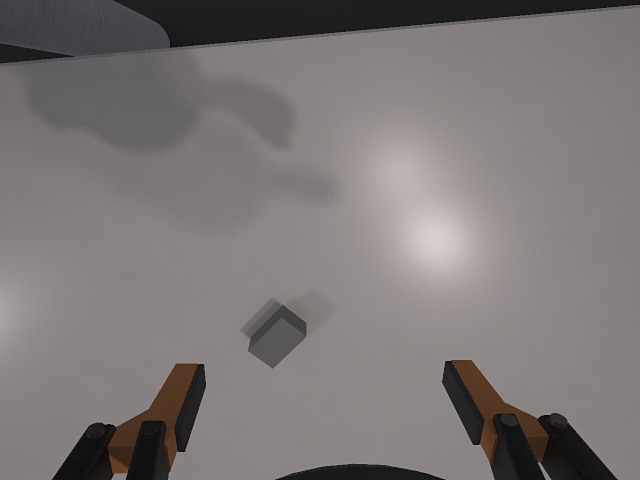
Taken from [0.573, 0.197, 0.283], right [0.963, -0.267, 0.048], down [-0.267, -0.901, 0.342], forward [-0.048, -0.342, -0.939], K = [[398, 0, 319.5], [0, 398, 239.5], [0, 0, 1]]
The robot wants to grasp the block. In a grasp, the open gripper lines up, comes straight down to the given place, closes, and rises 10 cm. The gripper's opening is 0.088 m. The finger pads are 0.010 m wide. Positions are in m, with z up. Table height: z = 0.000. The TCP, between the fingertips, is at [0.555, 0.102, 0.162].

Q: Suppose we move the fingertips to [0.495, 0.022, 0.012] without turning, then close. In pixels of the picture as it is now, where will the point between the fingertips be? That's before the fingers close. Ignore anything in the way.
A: [267, 347]

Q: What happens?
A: It's held firmly, and lifts cleanly.
